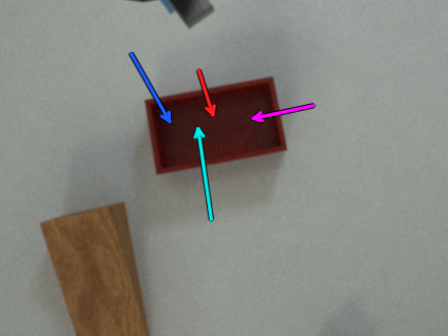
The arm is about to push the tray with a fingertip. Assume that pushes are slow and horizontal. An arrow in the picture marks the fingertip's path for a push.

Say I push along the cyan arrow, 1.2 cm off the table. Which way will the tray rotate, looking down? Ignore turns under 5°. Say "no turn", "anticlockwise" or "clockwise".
clockwise
